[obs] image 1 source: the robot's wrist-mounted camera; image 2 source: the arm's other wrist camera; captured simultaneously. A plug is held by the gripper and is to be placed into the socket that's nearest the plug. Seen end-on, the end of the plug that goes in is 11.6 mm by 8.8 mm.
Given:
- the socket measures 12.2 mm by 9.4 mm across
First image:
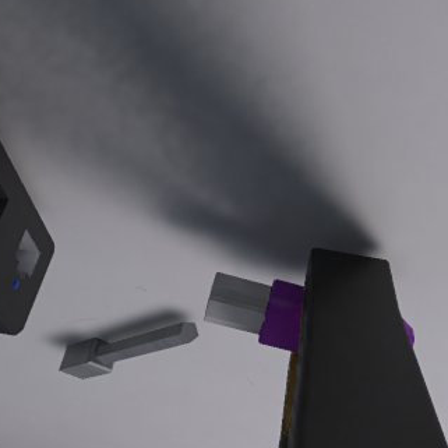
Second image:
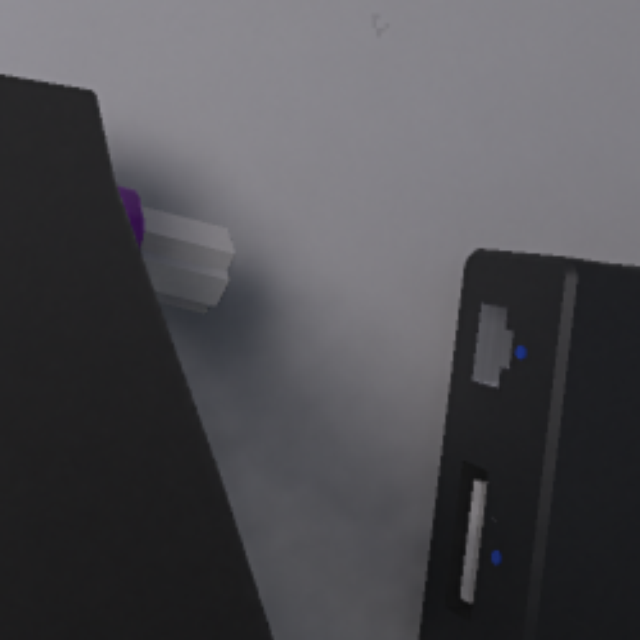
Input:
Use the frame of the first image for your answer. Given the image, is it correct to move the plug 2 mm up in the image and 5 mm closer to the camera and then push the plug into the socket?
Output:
No. Swing the plug's tail end 4 deg up in the image and 5 deg closer to the camera, pivoting on its leading end. Twist it 33 deg counterclockwise, as seen from its tail end. Then make that move, and push it straight in.
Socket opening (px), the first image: (28, 254)
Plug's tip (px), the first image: (210, 296)
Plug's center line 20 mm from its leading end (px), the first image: (284, 315)
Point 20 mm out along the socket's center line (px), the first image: (108, 269)
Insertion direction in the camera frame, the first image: [-0.98, -0.19, -0.06]
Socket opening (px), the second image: (489, 344)
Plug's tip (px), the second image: (217, 271)
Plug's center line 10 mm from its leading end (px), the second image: (156, 255)
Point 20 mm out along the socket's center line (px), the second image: (370, 328)
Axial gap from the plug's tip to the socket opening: 45 mm
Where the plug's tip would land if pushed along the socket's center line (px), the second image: (492, 309)
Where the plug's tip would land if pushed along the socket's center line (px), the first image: (35, 262)
